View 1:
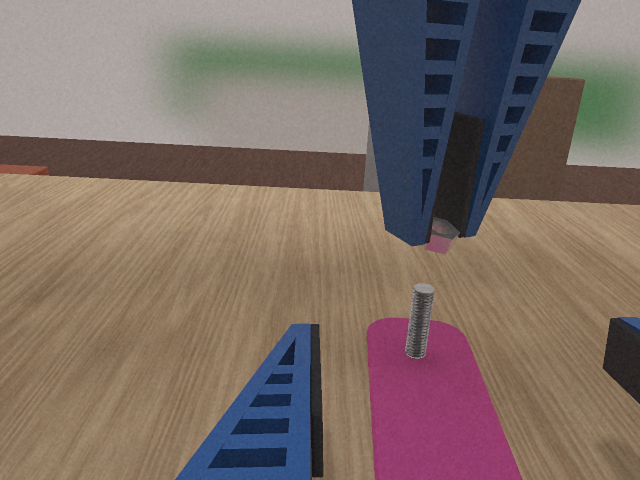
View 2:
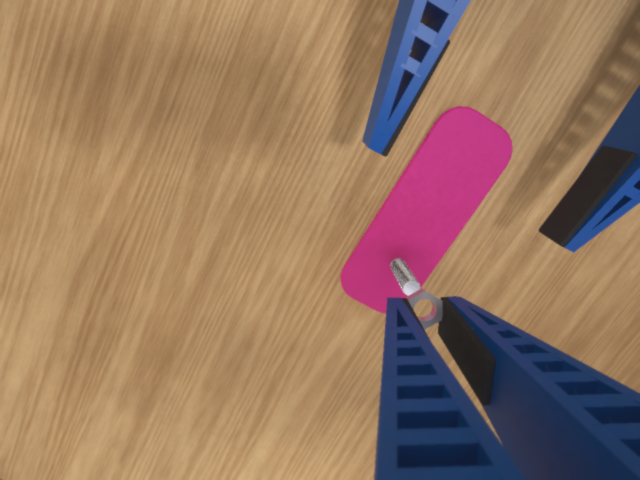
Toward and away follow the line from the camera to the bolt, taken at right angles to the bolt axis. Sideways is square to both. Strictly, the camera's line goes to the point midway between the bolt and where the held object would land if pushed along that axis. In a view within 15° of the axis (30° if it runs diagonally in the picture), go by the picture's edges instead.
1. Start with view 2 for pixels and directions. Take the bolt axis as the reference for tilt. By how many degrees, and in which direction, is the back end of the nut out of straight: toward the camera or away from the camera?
16°, toward the camera

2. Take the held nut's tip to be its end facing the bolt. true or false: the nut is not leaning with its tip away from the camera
false
